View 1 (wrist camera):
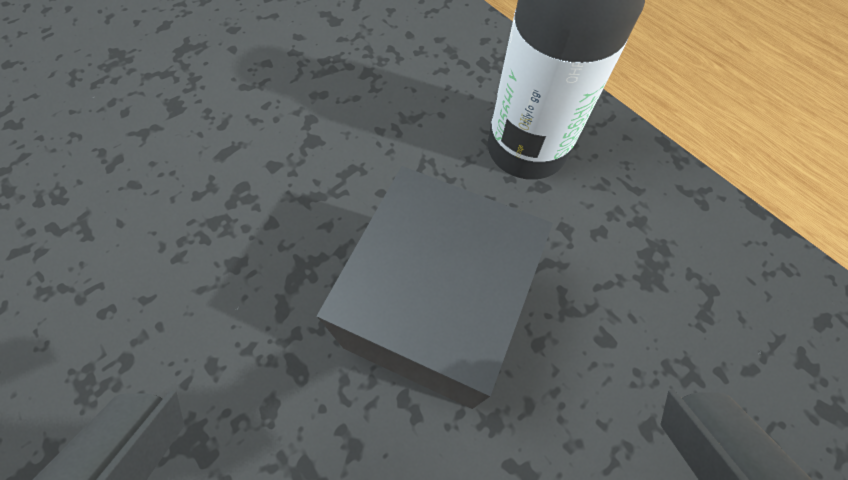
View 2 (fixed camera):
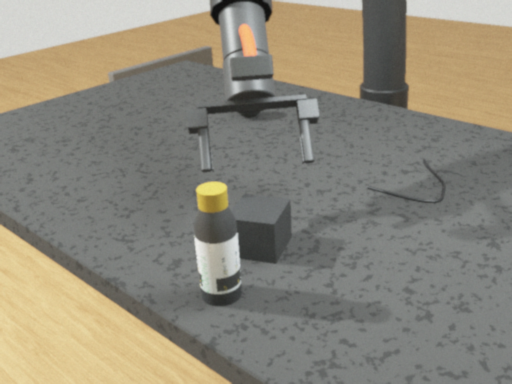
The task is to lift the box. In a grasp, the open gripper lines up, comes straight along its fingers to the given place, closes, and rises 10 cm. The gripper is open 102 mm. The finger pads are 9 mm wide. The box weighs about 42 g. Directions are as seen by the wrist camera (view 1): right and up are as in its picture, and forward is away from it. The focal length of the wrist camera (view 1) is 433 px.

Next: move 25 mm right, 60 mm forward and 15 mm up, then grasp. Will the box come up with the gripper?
No.

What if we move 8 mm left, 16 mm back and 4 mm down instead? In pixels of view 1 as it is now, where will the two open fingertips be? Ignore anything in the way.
(81, 465) and (667, 464)

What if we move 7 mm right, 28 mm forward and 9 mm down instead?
(264, 400) and (634, 399)

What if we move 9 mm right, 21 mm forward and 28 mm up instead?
(260, 269) and (652, 269)
